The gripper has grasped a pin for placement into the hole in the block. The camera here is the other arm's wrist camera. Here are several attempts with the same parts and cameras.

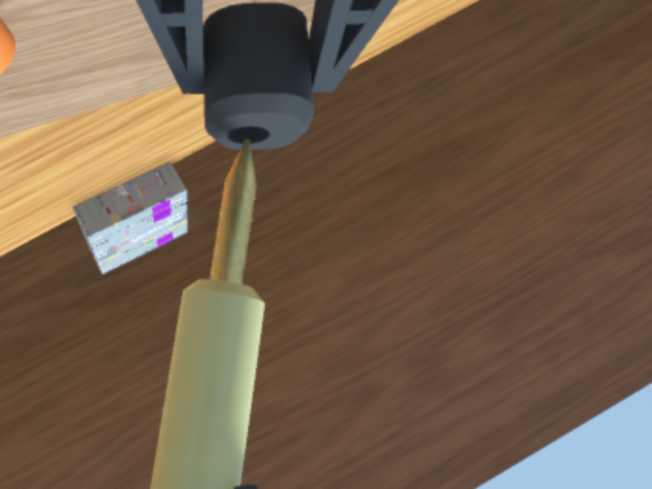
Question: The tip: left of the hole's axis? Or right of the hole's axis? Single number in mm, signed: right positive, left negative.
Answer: -0.2

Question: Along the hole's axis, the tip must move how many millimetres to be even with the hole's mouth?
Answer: 1.4 mm

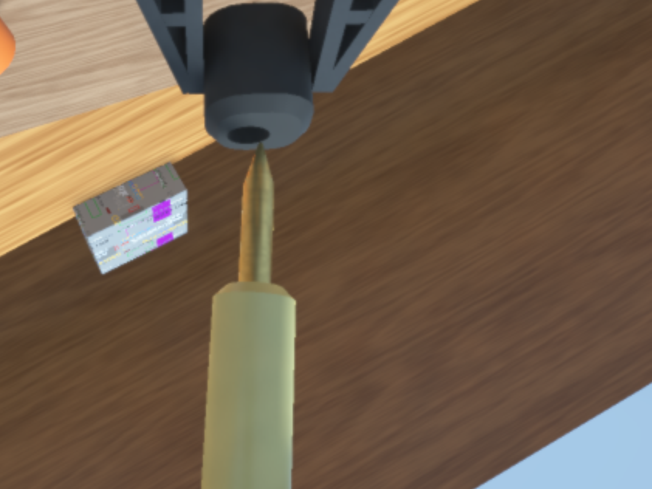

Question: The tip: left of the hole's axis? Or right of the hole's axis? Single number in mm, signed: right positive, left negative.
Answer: 2.1

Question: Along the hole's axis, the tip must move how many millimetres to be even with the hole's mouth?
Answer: 1.4 mm

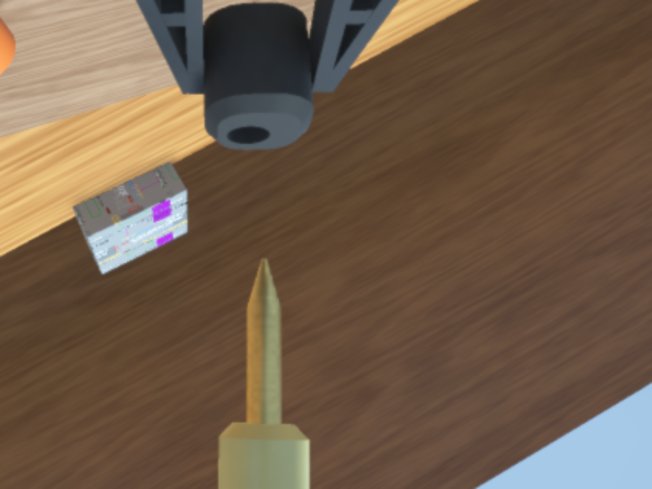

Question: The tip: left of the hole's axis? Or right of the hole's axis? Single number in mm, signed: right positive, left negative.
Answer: 1.8

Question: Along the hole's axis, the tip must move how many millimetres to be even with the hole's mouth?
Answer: 22.3 mm
